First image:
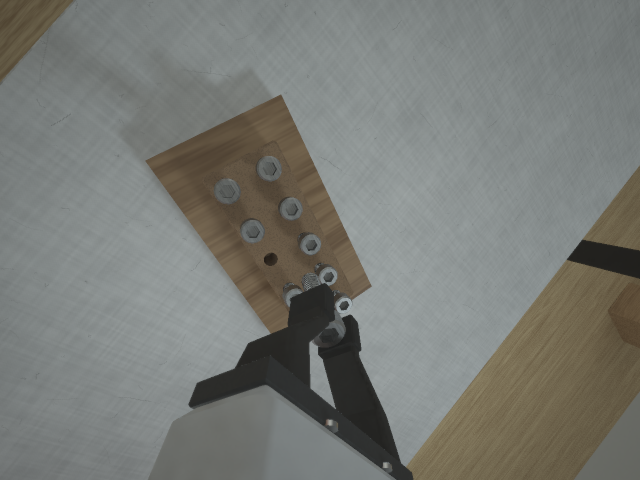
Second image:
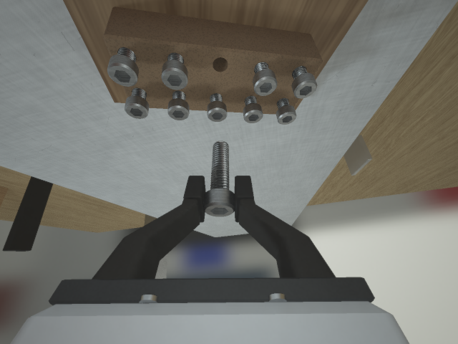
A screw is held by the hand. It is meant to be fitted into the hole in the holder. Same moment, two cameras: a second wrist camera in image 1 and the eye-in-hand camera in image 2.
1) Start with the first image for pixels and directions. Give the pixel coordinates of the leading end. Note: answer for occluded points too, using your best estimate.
[309, 279]
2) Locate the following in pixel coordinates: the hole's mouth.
[270, 259]
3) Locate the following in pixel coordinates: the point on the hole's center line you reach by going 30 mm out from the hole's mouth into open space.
[278, 273]
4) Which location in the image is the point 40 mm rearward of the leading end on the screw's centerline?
[327, 330]
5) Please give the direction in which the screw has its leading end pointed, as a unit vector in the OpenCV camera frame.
[-0.22, -0.41, 0.88]
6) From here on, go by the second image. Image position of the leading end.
[220, 146]
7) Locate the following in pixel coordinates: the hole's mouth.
[220, 64]
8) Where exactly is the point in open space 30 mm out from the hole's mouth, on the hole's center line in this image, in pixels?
[223, 97]
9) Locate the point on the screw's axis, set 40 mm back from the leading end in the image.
[219, 205]
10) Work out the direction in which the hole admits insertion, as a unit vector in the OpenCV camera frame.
[-0.09, -0.90, 0.42]
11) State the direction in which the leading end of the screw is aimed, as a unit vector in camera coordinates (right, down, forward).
[-0.01, -0.81, 0.59]
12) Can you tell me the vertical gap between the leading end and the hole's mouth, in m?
0.0563 m
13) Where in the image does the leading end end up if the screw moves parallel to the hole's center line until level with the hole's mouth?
[215, 81]
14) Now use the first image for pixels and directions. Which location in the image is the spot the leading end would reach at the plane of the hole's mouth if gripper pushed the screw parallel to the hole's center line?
[287, 251]
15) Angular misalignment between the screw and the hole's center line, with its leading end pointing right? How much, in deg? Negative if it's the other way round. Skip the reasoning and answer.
6
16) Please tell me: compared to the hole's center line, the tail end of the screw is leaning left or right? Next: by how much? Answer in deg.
Left, 6°
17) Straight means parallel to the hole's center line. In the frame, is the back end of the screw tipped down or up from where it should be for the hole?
down
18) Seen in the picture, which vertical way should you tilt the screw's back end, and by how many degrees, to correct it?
Up, 10°
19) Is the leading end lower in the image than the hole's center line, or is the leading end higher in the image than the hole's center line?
Higher
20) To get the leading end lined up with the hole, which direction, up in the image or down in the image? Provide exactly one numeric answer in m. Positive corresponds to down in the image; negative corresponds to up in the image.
0.0045
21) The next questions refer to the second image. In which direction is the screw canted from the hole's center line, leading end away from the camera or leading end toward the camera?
Away
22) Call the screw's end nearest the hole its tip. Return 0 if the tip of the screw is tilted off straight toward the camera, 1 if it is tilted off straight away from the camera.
1
